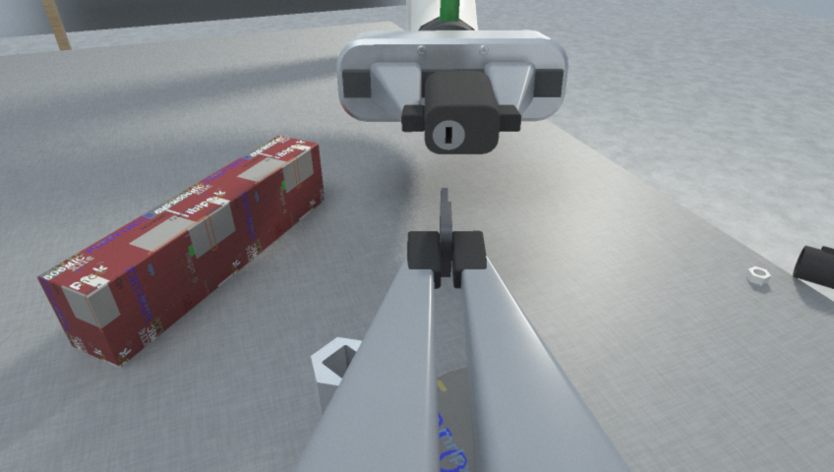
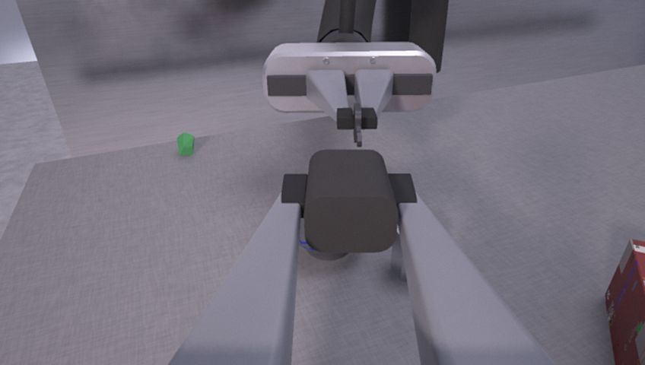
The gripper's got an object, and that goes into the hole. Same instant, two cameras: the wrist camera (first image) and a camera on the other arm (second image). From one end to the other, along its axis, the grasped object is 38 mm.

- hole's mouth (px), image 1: (448, 135)
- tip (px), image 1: (444, 190)
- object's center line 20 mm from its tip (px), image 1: (445, 223)
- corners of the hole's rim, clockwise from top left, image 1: (445, 126), (452, 126), (451, 143), (445, 143)
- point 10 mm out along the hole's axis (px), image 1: (449, 146)
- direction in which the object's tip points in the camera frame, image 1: [0.03, -0.58, 0.81]
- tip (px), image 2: (359, 143)
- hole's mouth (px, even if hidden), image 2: (359, 177)
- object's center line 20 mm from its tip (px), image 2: (357, 128)
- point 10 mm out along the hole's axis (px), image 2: (357, 166)
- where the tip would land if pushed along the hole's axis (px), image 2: (366, 180)
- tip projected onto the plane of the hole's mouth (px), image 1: (441, 138)

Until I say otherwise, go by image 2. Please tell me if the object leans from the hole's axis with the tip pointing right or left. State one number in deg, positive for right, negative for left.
-1

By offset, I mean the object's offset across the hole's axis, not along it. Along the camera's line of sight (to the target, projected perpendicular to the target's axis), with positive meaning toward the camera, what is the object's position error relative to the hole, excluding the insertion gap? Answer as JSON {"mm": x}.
{"mm": -2.0}

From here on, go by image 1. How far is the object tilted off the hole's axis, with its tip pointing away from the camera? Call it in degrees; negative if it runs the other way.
1
